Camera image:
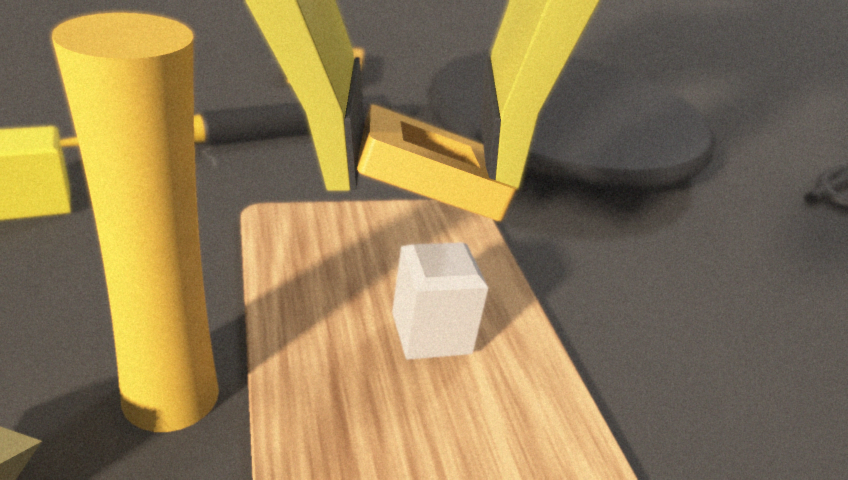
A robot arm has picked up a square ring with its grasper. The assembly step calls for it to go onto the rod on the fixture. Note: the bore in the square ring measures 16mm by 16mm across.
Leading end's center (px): x=426, y=174
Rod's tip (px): x=444, y=259
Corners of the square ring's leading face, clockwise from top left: x=360, y=133, x=481, y=176, x=503, y=223, x=356, y=173
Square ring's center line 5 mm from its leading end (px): x=435, y=152
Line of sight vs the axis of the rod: 54°
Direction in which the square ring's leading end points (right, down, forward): [-0.36, 0.87, 0.35]
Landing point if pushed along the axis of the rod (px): x=415, y=243
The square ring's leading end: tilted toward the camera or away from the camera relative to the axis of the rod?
Toward
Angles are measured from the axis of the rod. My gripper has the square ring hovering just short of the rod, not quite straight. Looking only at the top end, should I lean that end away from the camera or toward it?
Toward the camera.
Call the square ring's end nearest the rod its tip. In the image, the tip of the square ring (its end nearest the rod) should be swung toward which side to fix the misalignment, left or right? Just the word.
right
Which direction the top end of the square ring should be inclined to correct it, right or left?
It should be inclined to the left.
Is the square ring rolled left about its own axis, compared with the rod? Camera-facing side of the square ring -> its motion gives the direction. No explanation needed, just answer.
Yes
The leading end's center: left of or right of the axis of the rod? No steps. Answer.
Left
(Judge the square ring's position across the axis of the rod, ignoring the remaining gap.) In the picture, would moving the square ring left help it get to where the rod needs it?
No
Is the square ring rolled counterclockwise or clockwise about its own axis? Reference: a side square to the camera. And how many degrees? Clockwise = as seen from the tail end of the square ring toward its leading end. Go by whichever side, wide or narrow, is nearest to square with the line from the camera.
Counterclockwise, 10°
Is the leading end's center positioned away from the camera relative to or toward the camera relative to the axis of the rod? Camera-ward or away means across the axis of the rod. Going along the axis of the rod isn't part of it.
Away
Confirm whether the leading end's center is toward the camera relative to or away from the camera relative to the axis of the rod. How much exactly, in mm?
Away, 3.9 mm
